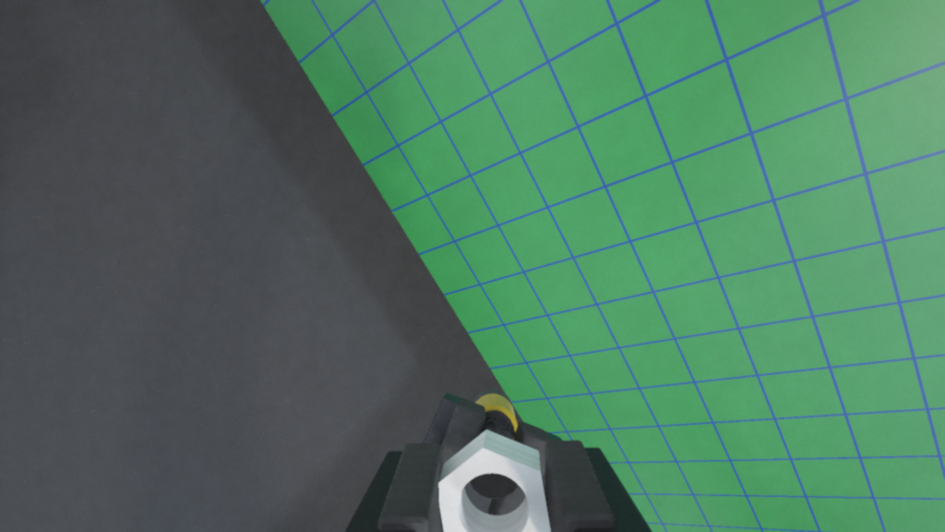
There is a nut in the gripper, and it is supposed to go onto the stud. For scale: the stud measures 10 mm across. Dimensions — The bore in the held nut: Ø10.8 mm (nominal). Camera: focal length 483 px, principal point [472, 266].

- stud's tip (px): [494, 470]
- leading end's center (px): [495, 483]
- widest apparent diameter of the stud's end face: 58 px
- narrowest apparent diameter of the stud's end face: 55 px
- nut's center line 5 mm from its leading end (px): [494, 497]
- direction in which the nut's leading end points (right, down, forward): [0.10, 0.00, 1.00]
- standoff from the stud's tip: 2.2 mm
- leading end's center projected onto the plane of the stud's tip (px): [495, 479]

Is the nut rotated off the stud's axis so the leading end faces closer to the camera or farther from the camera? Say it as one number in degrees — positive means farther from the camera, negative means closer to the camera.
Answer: -7

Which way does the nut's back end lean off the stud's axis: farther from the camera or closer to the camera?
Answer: farther

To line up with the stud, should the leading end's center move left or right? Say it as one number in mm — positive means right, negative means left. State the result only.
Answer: -0.1

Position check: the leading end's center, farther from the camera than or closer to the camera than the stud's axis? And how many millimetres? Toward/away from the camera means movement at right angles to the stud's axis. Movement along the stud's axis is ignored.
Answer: farther, 1.5 mm

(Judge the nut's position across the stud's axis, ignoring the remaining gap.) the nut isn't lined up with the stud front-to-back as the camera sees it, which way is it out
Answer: back, away from the camera
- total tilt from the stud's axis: 8°
